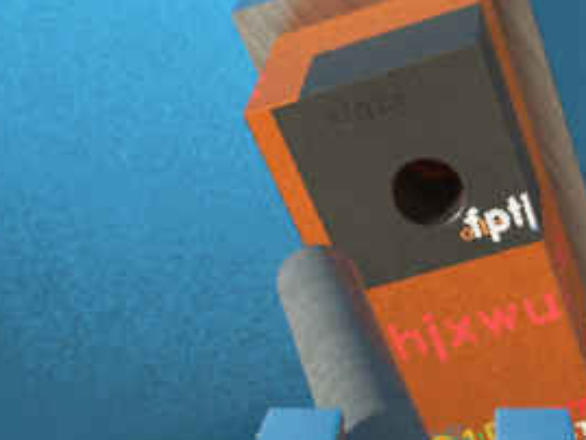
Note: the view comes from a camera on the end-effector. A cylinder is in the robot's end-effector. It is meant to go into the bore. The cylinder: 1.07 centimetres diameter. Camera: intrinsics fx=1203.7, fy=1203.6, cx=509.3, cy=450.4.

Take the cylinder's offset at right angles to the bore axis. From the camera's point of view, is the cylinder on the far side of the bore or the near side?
The far side

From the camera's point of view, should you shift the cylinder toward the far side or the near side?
The near side

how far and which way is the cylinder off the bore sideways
13.2 mm left

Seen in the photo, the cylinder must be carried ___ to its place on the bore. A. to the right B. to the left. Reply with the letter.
A

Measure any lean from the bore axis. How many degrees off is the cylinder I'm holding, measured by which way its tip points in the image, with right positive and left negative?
-16.8°

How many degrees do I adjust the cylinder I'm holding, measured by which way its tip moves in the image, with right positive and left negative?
16.8°

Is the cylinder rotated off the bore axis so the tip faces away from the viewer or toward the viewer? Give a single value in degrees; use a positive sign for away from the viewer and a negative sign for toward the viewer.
5.2

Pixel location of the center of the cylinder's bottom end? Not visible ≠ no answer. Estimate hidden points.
(316, 278)

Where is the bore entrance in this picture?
(428, 194)

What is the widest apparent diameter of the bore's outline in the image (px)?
73

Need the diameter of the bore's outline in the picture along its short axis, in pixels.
66

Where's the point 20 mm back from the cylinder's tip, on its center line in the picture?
(345, 354)

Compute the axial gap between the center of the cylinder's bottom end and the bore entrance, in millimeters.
25.1

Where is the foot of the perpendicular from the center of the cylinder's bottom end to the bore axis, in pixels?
(417, 277)

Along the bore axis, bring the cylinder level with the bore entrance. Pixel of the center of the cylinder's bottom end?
(337, 194)
